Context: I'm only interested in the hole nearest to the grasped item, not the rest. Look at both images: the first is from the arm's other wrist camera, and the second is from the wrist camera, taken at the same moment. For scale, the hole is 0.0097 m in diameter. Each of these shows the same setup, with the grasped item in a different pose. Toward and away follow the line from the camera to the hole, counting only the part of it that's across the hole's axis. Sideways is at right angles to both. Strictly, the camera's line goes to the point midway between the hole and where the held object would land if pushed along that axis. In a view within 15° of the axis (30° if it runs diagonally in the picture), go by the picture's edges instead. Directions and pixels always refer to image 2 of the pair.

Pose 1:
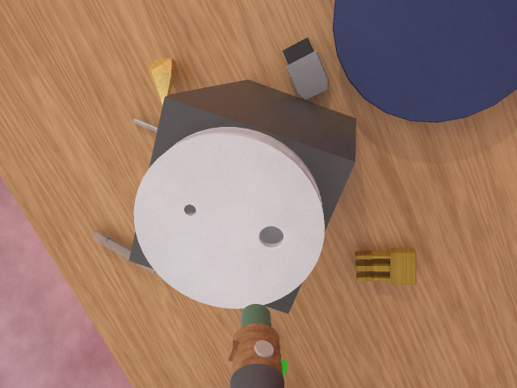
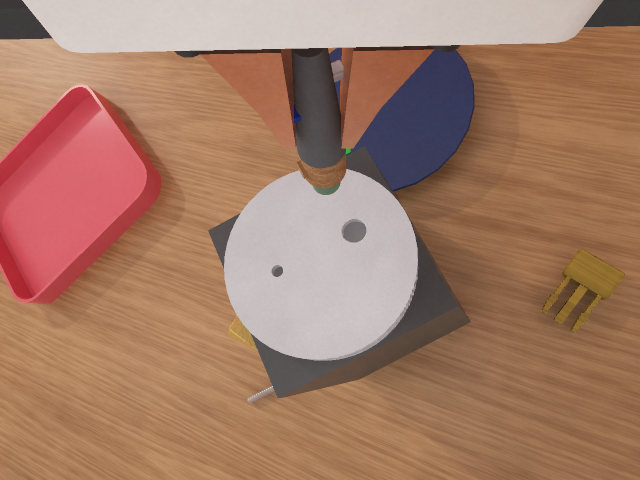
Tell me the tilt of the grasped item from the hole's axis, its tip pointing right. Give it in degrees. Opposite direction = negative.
-8

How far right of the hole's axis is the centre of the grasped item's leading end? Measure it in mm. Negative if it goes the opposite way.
-1

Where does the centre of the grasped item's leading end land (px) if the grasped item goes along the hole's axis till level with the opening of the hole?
(350, 230)

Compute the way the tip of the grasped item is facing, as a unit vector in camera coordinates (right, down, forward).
[0.07, 0.30, 0.95]

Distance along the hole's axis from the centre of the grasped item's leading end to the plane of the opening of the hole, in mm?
49 mm

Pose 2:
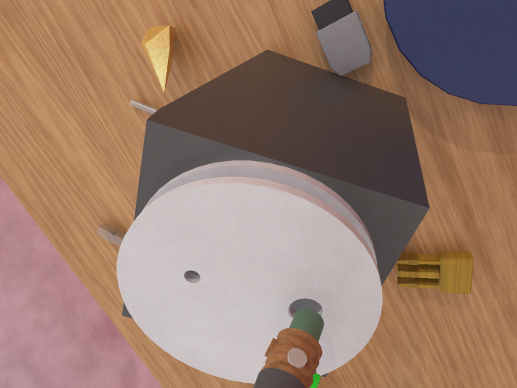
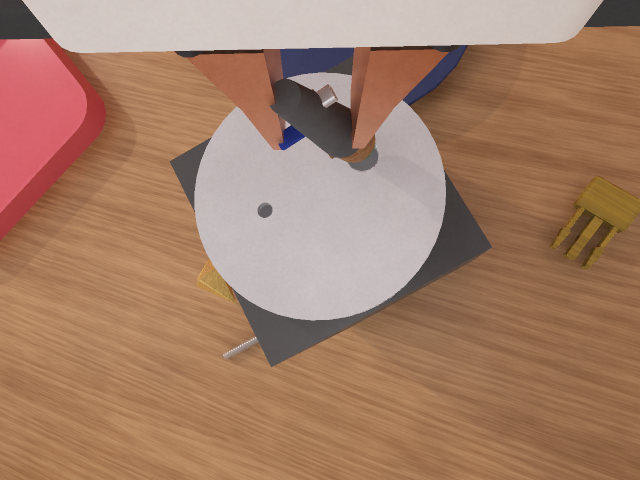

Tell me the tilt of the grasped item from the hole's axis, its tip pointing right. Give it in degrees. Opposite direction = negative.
12

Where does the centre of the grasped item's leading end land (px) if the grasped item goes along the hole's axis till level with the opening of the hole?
(362, 150)

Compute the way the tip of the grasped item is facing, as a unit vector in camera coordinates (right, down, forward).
[0.32, -0.04, 0.95]

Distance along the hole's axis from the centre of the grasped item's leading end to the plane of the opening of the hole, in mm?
4 mm

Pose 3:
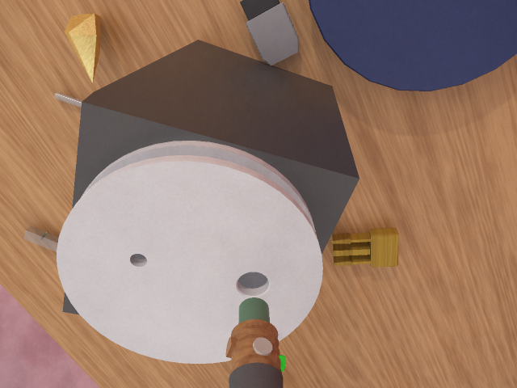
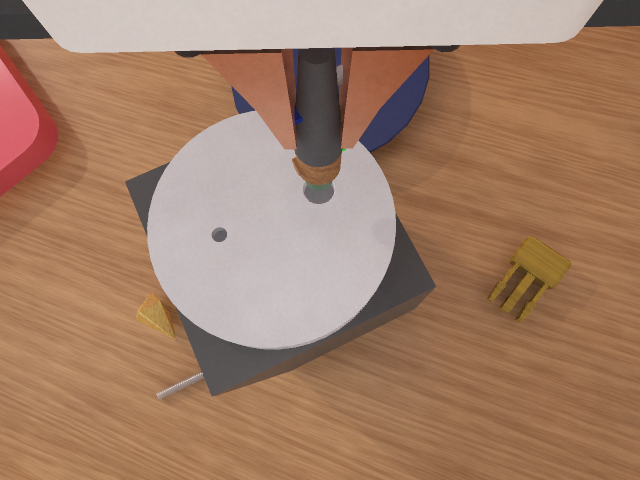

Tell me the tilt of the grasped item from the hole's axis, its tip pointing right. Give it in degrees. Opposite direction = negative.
0

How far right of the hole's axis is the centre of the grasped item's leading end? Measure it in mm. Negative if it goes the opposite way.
0

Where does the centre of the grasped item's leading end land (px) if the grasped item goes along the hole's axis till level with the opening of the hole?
(319, 189)

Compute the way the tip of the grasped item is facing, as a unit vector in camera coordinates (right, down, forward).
[0.01, 0.26, 0.97]

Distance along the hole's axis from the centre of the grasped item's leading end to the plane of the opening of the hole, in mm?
9 mm

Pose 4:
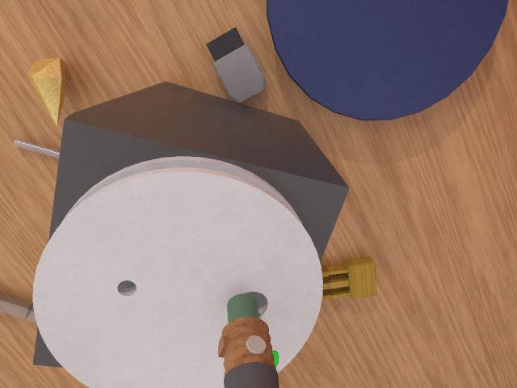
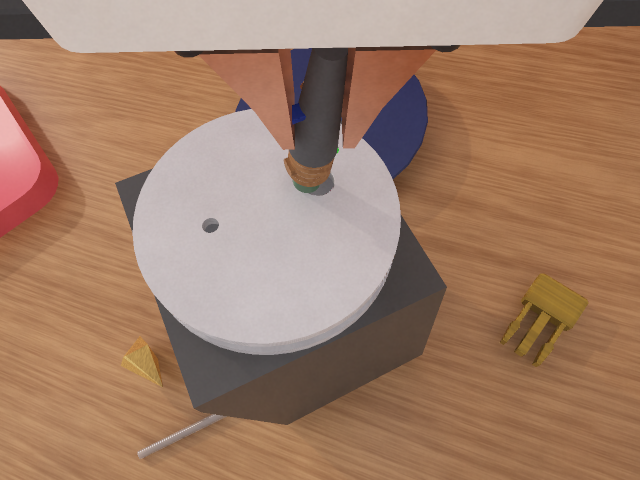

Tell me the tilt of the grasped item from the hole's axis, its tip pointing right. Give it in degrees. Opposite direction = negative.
-6

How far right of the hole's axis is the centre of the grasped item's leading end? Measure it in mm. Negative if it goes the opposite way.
-3

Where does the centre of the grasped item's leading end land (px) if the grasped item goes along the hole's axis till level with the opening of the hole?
(306, 182)

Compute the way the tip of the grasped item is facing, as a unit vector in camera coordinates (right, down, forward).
[-0.09, 0.28, 0.96]

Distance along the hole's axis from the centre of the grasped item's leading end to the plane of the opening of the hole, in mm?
1 mm
